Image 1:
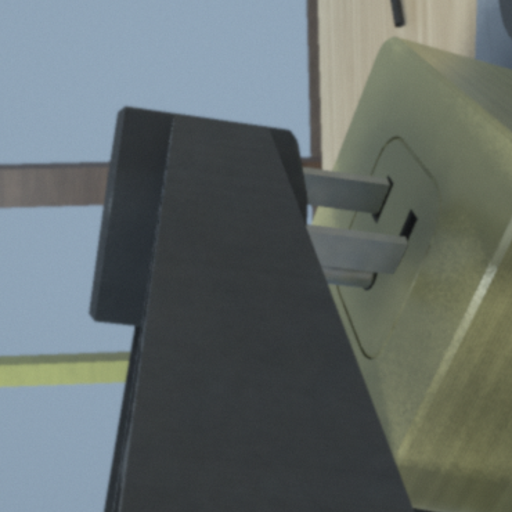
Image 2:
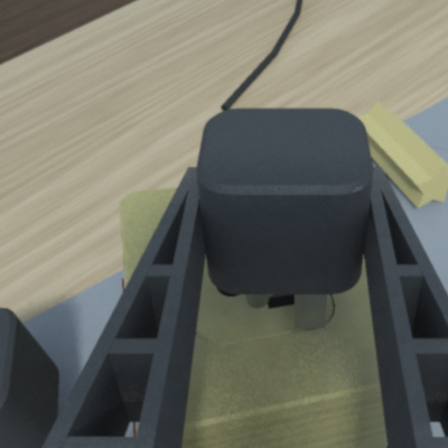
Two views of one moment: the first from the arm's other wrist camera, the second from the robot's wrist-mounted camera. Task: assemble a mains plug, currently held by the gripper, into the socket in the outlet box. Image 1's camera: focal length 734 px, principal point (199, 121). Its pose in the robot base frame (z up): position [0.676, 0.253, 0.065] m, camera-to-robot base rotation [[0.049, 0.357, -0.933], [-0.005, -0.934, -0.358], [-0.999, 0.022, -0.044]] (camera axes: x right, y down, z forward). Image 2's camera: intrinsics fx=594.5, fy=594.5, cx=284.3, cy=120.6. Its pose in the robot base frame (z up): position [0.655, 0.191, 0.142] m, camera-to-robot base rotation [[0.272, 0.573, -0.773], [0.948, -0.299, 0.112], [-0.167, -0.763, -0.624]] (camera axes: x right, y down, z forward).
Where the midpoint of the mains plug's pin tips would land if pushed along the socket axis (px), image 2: (282, 313)
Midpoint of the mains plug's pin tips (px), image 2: (284, 300)
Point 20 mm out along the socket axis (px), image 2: (263, 218)
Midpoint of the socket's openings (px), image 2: (255, 281)
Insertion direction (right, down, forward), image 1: [0.96, 0.25, 0.14]
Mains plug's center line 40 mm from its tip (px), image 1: (126, 215)
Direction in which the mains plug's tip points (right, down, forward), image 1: [0.98, 0.14, 0.10]
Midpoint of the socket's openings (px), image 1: (381, 242)
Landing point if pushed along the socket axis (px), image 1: (408, 254)
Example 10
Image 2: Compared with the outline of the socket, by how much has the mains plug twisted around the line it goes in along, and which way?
Clockwise, 16°.
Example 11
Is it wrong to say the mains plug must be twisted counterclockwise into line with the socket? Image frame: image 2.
No
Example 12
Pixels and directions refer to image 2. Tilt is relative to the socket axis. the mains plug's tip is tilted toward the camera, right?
no
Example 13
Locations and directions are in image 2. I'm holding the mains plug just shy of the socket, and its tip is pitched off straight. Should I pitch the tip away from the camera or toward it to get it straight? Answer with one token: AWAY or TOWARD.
TOWARD
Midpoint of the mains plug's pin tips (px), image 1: (381, 248)
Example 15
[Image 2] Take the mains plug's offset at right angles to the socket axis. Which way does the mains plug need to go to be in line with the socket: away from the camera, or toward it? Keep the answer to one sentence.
It needs to go away from the camera.
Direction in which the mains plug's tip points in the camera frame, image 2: [0.00, 0.80, 0.59]
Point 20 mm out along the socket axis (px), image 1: (271, 215)
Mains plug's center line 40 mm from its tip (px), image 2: (284, 158)
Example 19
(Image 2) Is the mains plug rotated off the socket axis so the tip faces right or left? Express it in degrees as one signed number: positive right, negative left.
6
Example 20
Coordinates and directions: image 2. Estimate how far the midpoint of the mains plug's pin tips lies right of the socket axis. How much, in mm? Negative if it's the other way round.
7
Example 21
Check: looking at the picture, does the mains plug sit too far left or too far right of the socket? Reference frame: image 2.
Too far right
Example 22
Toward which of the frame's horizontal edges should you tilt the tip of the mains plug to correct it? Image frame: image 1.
Toward the bottom edge
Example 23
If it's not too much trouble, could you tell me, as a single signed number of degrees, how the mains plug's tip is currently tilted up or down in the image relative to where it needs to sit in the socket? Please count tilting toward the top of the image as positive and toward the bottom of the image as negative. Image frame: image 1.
+6°
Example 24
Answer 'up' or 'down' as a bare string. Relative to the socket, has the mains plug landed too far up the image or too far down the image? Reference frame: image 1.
down
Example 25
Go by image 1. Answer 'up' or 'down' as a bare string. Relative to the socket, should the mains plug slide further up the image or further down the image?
up
